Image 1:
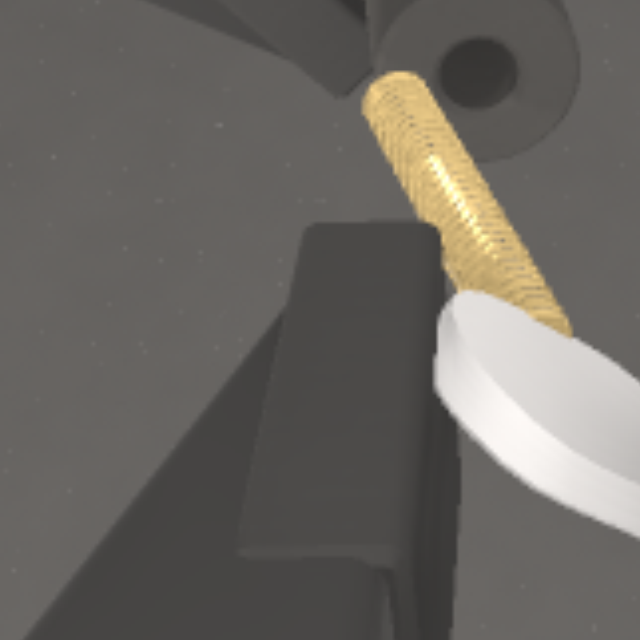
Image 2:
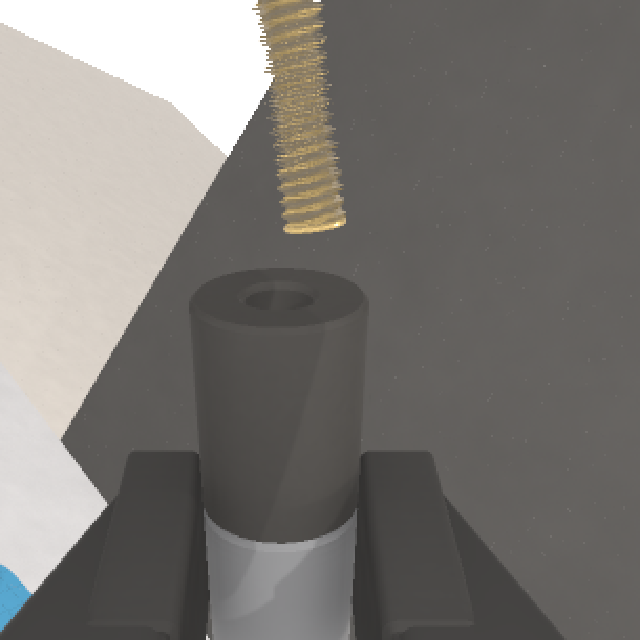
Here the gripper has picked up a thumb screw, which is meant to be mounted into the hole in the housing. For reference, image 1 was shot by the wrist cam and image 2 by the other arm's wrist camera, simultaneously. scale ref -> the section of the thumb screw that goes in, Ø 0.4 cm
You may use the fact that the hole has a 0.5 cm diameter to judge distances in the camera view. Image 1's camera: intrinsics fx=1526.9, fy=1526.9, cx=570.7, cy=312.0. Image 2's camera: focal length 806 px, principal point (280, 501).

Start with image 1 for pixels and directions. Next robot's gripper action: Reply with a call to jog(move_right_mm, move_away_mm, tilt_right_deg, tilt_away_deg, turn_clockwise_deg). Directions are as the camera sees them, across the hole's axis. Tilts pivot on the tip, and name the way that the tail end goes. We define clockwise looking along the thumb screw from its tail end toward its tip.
jog(5.1, 3.2, -12, -2, 0)
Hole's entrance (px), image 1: (479, 78)
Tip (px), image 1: (395, 100)
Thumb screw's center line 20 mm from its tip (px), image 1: (510, 303)
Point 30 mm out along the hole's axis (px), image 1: (553, 396)
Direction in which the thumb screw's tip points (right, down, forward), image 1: [-0.36, -0.59, 0.73]
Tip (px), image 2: (315, 227)
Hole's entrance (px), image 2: (279, 295)
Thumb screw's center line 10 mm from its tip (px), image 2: (292, 43)
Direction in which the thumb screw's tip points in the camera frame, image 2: [0.15, 0.89, 0.44]
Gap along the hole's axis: 6.3 mm
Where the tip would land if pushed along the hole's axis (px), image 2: (313, 324)
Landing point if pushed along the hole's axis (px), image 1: (388, 48)
